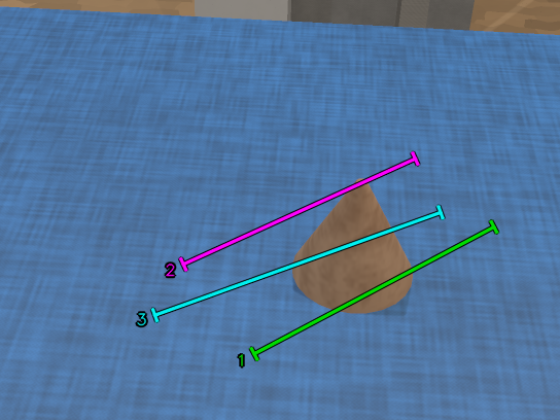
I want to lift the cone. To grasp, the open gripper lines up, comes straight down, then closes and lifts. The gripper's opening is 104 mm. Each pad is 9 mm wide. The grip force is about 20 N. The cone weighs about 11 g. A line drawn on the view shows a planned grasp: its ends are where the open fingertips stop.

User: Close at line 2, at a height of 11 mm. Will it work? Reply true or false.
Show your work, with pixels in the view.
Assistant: Open fingertips: (183, 264) and (415, 158)
Way in: clear.
Between the pads: nothing. They close 6 mm to the side of it.
Answer: false
